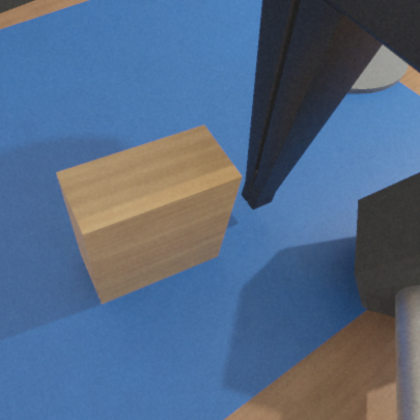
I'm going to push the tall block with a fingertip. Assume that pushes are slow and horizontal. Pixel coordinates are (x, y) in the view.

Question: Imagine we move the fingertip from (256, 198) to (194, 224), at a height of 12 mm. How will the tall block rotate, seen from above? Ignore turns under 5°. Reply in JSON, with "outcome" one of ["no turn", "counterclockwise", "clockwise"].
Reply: {"outcome": "no turn"}

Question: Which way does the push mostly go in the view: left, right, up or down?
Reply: left
